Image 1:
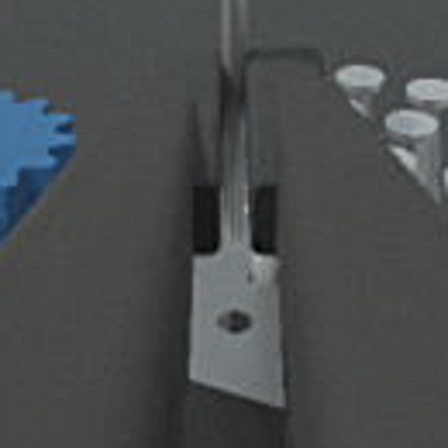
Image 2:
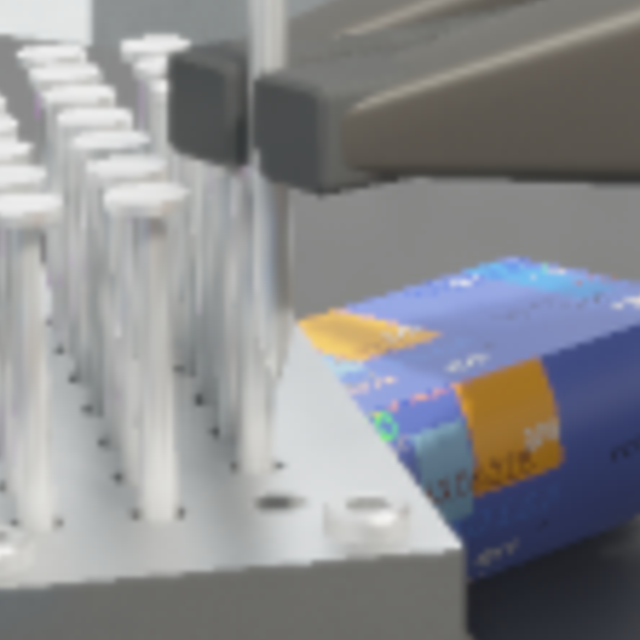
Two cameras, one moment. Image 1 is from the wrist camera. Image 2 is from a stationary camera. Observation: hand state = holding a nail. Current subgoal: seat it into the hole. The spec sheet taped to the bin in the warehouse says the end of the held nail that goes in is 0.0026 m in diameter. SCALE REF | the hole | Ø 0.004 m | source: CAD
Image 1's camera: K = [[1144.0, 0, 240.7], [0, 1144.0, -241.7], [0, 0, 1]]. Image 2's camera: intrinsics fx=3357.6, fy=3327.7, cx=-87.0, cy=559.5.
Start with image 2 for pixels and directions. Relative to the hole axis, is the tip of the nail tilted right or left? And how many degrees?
0.0 degrees

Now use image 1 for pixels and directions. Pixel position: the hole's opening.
[235, 321]

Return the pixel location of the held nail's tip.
[235, 250]

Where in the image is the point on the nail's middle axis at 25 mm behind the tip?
[234, 42]

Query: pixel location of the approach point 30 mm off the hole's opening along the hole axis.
[233, 75]

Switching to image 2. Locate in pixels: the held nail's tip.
[276, 385]

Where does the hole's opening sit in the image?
[279, 503]

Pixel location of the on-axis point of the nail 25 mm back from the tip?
[266, 41]

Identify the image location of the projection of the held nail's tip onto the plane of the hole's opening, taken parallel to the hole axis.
[279, 502]

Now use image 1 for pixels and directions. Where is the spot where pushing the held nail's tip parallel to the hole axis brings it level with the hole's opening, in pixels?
[235, 322]
